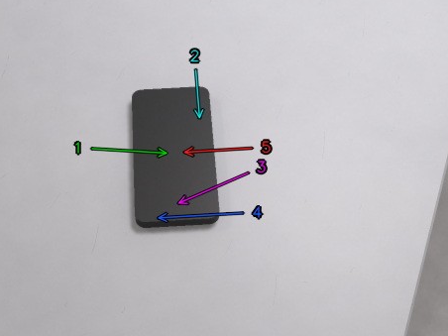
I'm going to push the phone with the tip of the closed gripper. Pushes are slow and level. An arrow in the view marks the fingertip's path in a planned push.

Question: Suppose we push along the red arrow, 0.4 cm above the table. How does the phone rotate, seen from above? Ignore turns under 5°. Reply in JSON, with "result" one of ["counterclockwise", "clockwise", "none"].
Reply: {"result": "none"}
